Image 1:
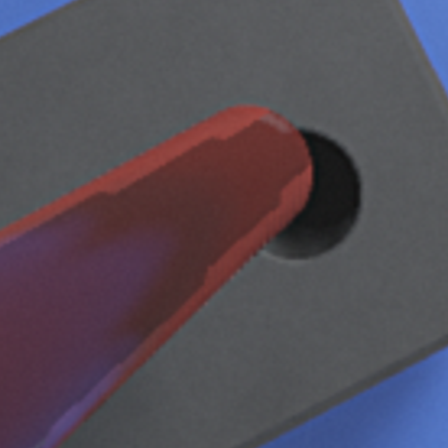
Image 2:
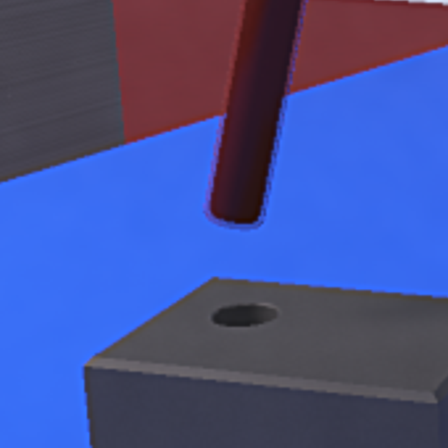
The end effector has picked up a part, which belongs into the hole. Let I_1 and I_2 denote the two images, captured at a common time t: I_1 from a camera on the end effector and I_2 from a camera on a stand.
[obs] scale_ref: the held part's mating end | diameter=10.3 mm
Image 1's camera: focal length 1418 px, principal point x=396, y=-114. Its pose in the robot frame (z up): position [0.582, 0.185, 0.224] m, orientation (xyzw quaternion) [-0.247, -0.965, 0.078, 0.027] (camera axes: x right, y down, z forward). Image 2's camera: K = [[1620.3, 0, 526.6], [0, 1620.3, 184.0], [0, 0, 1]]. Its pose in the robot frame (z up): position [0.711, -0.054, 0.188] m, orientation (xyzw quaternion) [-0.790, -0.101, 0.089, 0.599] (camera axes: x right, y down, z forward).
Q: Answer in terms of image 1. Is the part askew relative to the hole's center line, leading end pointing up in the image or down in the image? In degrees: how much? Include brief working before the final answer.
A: Leading end at x=251, y=168
30 mm back along its center line: x=112, y=270
If it were straight, that would be at x=205, y=184
The difference has a component of 86.6 px down in the image
At about 17.77 px/mm, that's 86.6 / 17.77 = 4.9 mm
Its back end leans asin(4.9 / 30) = 9° that way, so its leading end points up in the image
Final answer: 9 deg up
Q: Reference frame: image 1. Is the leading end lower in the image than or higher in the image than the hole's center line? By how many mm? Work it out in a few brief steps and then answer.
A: Leading end at x=251, y=168, hole at x=297, y=195
Gap along the axis ≈ 18.3 mm
Pushed straight in, it lands at x=268, y=162
Its miss has a component of 32.9 px up in the image
Scale that way ≈ 11.19 px/mm
Offset = 32.9 / 11.19 = 2.9 mm
Final answer: 2.9 mm higher
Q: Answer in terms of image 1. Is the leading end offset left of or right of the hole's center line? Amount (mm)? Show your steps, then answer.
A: Leading end at x=251, y=168, hole at x=297, y=195
Gap along the axis ≈ 18.3 mm
Pushed straight in, it lands at x=268, y=162
Its miss has a component of 28.8 px left
Scale that way ≈ 10.98 px/mm
Offset = 28.8 / 10.98 = 2.6 mm
Final answer: 2.6 mm left
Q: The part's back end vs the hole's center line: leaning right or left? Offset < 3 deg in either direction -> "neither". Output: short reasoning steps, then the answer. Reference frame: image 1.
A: Leading end at x=251, y=168
30 mm back along its center line: x=112, y=270
If it were straight, that would be at x=205, y=184
The difference has a component of 93.3 px left
At about 17.35 px/mm, that's 93.3 / 17.35 = 5.4 mm
Its back end leans asin(5.4 / 30) = 10° that way, so its leading end points right
Final answer: left
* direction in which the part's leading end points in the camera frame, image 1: [0.17, 0.00, 0.99]
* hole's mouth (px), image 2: x=245, y=314
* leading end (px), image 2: x=233, y=219
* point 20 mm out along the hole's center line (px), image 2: x=237, y=203
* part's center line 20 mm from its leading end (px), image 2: x=254, y=106
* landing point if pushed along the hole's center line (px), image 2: x=240, y=322
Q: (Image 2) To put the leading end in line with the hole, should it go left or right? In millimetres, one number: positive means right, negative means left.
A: 0.9
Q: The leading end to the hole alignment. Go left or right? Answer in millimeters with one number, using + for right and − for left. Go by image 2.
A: 0.9
